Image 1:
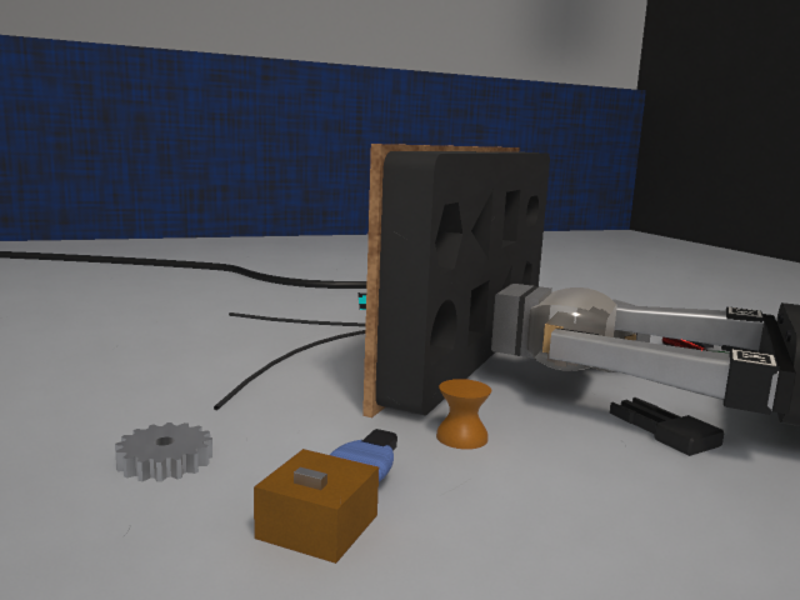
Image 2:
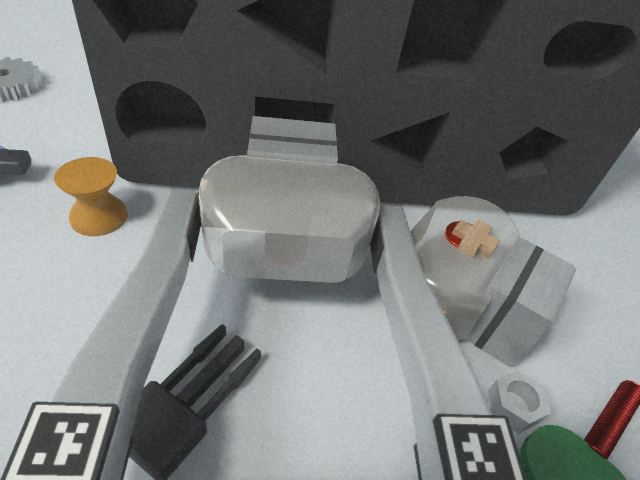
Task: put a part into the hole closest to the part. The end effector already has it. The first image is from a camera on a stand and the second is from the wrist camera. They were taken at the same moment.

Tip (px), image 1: (501, 316)
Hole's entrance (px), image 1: (478, 312)
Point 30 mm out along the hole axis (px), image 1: (533, 320)
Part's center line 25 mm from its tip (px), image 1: (548, 323)
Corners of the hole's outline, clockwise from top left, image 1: (471, 290), (489, 280), (485, 333), (467, 347)
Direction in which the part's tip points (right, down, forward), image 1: [-0.91, -0.13, 0.39]
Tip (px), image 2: (291, 151)
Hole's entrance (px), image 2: (291, 133)
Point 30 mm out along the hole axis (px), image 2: (290, 180)
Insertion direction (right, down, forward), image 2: [-0.02, -0.73, 0.69]
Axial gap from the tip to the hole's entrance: 12.5 mm
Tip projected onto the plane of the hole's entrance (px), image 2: (291, 133)
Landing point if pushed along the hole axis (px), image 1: (478, 312)
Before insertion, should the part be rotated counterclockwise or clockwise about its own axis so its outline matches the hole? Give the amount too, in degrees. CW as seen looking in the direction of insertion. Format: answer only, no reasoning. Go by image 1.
0.0 degrees
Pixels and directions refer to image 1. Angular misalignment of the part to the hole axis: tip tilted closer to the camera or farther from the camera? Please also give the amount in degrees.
0.0 degrees
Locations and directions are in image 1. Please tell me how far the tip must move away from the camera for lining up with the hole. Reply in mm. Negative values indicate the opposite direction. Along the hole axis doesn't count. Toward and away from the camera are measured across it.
0.0
